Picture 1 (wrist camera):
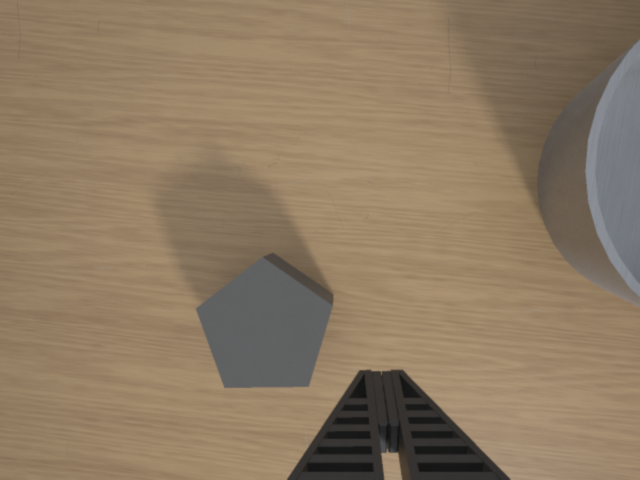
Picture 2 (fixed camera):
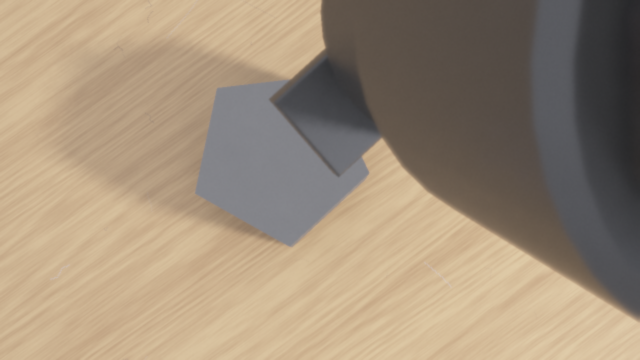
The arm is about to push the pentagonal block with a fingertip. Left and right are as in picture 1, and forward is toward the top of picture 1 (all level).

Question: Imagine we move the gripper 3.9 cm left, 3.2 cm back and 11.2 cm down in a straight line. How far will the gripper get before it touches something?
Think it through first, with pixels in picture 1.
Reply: Path of the gripper's tip: (380, 383) to (284, 365)
Height above the table: 11.4 cm to 0.2 cm
After 8.8 cm, a finger hits the pentagonal block at (309, 376).
Answer: About 8.8 cm
